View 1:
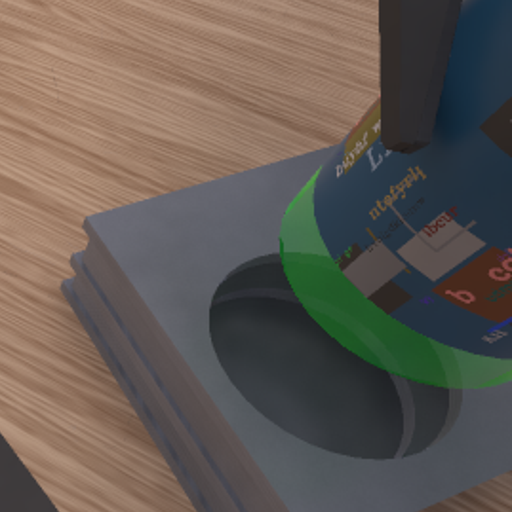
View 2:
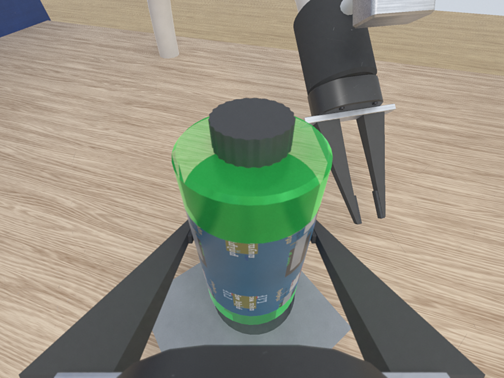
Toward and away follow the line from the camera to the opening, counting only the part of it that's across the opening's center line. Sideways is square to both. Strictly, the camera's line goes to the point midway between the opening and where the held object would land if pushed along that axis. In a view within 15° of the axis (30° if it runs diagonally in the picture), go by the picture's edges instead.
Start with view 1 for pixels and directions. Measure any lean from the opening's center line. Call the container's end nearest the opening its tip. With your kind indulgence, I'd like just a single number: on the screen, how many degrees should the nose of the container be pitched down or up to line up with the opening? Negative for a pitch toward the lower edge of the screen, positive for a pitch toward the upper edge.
-3°
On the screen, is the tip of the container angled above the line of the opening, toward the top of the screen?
Yes
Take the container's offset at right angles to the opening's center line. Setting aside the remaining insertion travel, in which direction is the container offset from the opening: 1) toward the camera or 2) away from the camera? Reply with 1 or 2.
2
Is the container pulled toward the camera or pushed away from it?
pushed
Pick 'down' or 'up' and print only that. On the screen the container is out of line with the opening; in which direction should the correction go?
down
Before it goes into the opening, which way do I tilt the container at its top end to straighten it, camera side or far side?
Far side
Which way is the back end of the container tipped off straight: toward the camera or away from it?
The back end is tipped toward the camera.
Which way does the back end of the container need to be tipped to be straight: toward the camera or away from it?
The back end needs to be tipped away from the camera.
